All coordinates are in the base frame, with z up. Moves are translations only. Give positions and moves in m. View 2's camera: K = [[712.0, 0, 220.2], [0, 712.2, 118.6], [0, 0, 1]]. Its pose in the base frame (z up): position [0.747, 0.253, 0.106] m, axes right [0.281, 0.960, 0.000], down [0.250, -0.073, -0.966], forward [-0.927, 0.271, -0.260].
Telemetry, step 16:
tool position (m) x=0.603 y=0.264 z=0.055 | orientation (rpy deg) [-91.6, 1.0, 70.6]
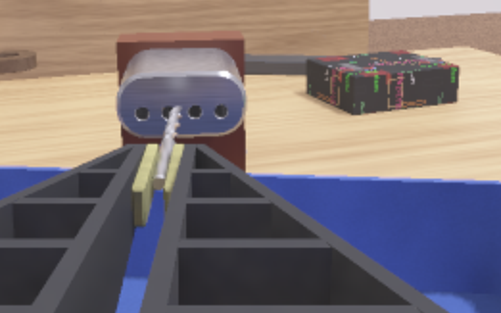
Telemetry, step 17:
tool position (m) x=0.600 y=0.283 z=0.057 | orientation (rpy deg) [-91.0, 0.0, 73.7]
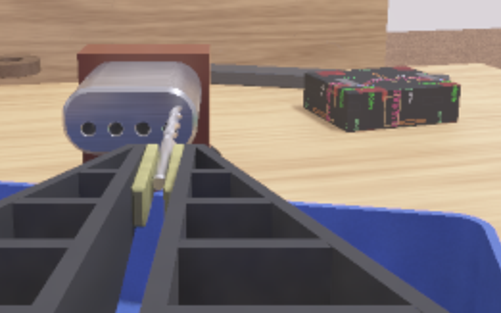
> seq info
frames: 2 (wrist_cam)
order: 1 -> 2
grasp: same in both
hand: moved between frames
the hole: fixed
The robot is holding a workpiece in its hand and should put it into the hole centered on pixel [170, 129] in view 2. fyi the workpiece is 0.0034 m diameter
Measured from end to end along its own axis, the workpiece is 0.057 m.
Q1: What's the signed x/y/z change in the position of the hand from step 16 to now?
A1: x=-0.003 y=0.019 z=0.002
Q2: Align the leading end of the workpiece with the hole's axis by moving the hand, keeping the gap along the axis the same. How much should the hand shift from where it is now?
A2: x=-0.001 y=-0.002 z=-0.006
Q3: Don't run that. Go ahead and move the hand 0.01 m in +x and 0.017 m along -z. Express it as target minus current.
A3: x=0.010 y=0.000 z=-0.017
